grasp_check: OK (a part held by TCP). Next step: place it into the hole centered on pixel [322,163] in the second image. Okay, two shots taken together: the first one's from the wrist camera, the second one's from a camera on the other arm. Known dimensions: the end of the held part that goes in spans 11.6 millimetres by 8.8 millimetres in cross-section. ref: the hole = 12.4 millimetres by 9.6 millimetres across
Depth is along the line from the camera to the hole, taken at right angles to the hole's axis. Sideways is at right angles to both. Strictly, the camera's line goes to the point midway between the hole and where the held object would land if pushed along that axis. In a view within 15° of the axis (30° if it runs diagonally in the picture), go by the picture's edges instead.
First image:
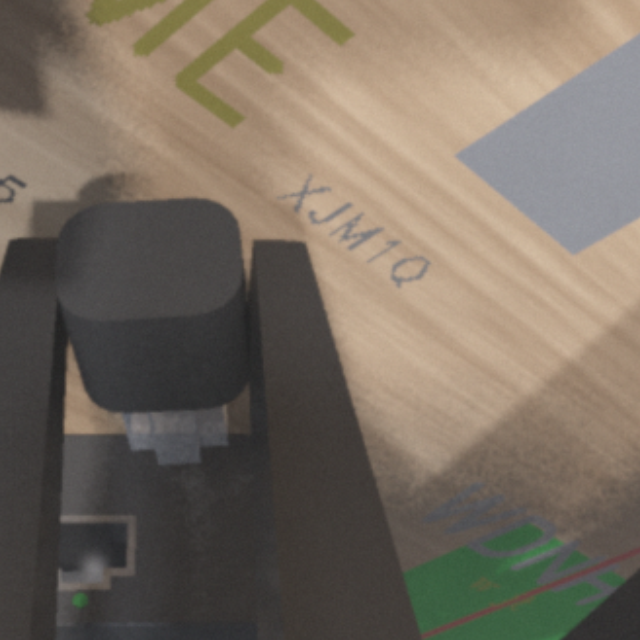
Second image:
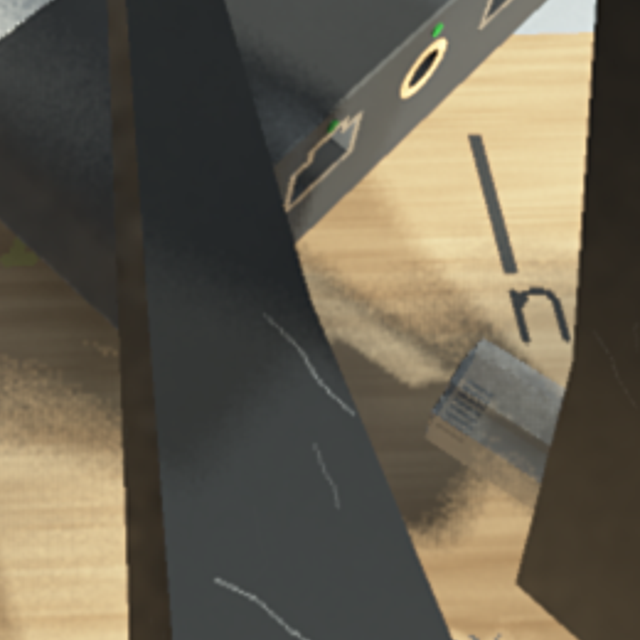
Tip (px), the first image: (179, 424)
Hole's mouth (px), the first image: (82, 545)
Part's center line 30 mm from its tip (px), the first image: (152, 276)
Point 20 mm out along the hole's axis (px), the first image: (75, 469)
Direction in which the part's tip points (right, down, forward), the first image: [0.06, 0.50, 0.86]
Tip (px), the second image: (452, 386)
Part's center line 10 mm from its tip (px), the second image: (531, 437)
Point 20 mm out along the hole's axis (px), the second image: (448, 260)
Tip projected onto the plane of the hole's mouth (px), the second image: (256, 225)
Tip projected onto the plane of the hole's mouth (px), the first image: (176, 543)
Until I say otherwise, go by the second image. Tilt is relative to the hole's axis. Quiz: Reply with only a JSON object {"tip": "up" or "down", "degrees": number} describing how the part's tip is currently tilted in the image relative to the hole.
{"tip": "down", "degrees": 7}
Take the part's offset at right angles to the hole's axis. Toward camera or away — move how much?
6 mm away from the camera.
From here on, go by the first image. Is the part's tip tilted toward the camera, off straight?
No.
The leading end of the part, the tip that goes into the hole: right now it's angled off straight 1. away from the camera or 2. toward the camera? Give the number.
1
